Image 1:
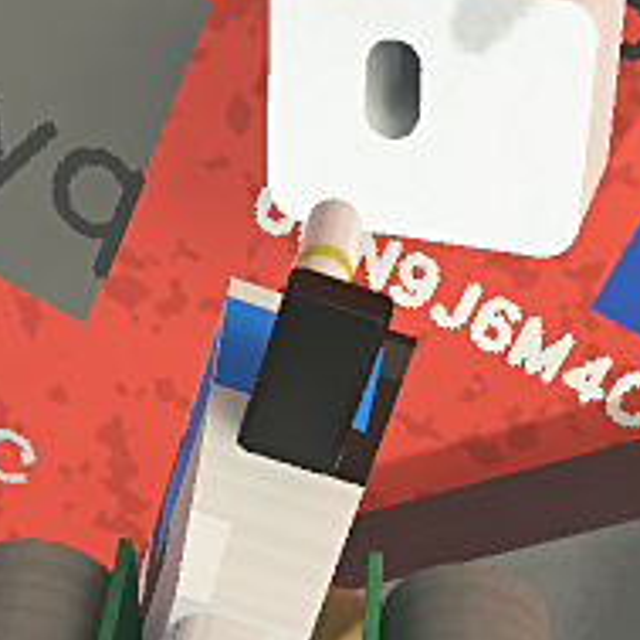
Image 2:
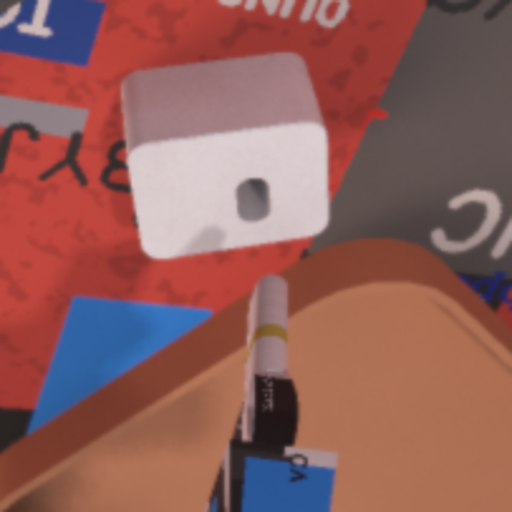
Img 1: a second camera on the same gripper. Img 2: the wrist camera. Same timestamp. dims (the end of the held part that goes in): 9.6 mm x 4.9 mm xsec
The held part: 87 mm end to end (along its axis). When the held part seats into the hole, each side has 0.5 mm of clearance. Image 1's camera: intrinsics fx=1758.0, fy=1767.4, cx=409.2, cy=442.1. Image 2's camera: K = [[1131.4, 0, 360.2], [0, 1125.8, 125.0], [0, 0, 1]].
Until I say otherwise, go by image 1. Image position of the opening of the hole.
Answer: (392, 89)
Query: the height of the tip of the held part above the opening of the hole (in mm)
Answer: 27.4
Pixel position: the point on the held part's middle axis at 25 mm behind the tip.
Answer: (293, 380)
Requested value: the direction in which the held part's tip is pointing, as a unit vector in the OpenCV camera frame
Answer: [0.07, -0.52, 0.85]
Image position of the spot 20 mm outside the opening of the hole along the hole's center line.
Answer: (338, 158)
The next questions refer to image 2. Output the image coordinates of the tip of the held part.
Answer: (268, 295)
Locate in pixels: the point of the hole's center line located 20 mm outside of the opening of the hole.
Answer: (271, 282)
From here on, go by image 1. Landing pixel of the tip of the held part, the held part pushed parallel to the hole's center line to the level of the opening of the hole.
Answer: (403, 140)
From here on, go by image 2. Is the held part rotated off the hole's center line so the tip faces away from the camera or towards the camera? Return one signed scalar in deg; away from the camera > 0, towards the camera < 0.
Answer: 2
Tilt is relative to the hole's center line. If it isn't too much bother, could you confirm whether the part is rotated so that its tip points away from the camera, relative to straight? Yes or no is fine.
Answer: Yes
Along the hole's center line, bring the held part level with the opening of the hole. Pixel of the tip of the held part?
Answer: (243, 179)
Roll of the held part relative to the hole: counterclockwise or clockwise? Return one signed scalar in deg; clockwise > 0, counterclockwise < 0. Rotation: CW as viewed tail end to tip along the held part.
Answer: 16
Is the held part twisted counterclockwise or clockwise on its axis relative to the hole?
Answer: clockwise
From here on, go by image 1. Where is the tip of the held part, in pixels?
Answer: (328, 243)
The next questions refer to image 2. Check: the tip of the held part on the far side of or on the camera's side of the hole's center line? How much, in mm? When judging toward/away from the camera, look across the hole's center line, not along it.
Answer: 5.4 mm to the camera's side
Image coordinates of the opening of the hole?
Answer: (253, 200)
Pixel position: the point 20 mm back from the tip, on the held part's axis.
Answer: (264, 400)
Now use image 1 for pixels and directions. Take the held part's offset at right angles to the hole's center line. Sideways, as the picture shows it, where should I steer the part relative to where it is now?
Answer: Further left
